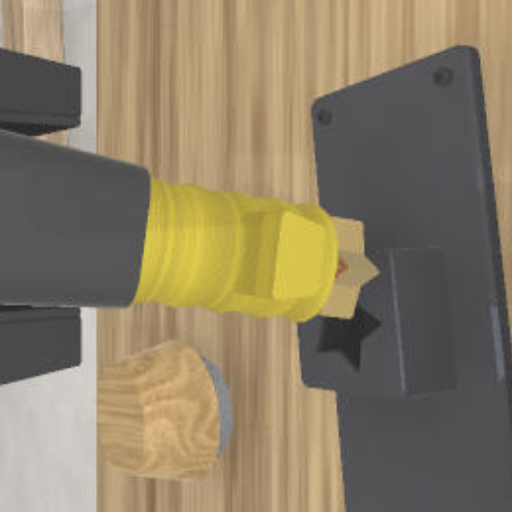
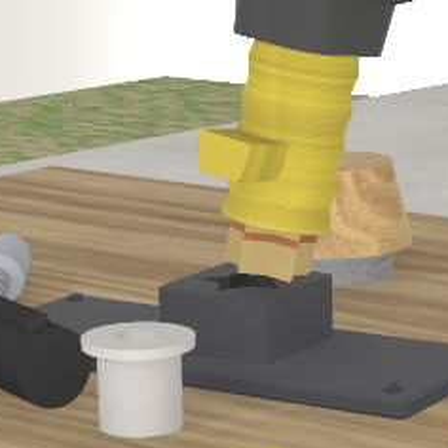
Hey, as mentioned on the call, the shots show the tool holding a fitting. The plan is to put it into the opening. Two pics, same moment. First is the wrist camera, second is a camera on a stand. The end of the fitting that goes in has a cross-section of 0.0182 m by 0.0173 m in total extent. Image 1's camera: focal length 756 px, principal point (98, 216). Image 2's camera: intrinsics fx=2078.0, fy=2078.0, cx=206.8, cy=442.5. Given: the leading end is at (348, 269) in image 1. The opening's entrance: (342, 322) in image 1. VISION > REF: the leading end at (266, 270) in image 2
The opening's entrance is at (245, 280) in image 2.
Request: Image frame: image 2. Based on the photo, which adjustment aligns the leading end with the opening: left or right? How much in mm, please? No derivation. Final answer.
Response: Left, 4.3 mm
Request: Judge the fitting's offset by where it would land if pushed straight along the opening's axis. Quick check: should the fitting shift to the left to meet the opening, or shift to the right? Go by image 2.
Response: It should shift to the left.
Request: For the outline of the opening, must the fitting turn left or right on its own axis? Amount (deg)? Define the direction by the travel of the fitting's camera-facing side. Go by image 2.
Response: Right, 6.7°
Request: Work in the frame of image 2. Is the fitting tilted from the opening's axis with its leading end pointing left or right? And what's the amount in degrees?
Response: Left, 11.3°
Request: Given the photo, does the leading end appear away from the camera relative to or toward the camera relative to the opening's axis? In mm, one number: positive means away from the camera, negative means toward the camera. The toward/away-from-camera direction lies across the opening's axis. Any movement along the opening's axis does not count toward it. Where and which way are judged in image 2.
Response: -12.7
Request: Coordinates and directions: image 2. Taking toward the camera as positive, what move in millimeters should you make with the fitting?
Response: -12.7 mm
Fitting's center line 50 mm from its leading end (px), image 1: (100, 233)
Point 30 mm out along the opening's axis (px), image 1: (216, 333)
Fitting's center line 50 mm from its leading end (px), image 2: (310, 29)
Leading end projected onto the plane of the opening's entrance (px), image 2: (266, 293)
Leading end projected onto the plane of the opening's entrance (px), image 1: (368, 268)
